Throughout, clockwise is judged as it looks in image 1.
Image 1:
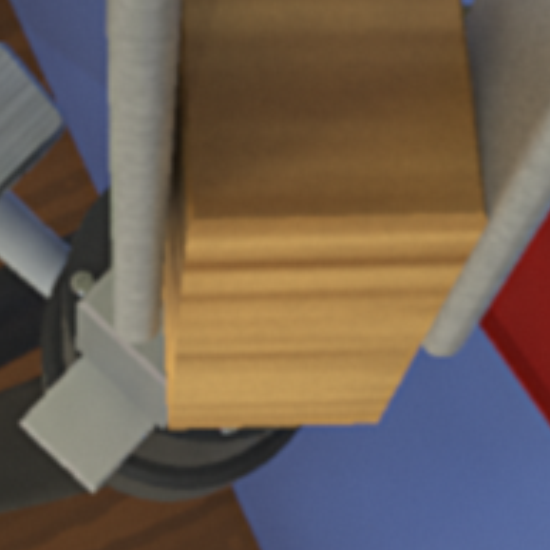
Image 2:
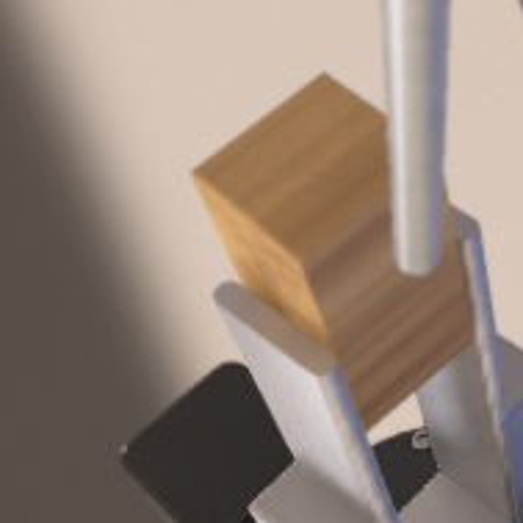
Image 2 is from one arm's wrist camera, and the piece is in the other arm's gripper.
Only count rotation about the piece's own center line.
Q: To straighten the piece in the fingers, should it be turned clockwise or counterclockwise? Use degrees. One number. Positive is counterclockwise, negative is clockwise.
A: -4.1
